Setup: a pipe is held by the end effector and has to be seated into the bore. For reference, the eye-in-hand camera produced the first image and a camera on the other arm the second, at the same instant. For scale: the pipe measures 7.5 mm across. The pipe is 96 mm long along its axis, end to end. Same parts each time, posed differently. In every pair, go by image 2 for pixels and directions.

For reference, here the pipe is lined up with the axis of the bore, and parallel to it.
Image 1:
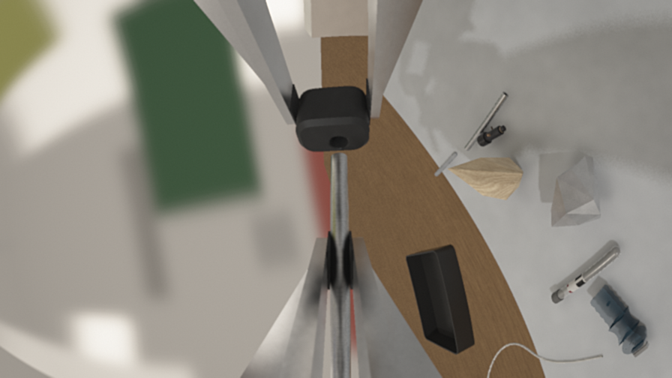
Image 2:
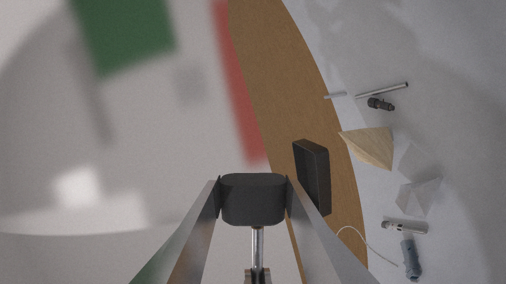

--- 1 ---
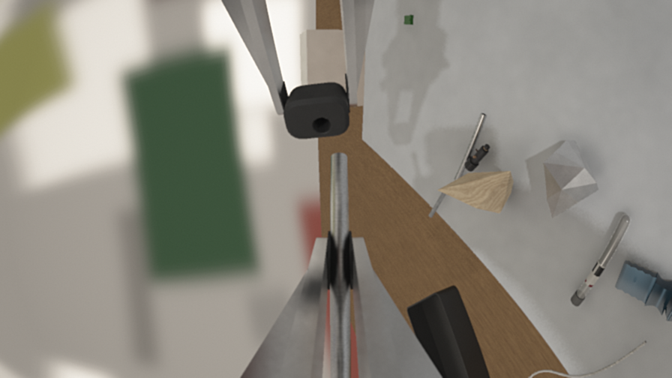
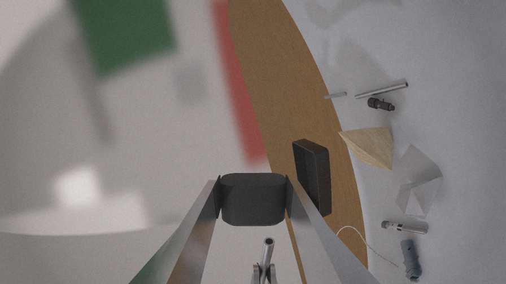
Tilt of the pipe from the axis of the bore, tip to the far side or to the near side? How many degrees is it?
Near side, 18°

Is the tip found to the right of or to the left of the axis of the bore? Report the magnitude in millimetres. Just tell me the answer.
Right, 7.6 mm

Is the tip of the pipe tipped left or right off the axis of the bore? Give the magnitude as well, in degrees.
Right, 4°
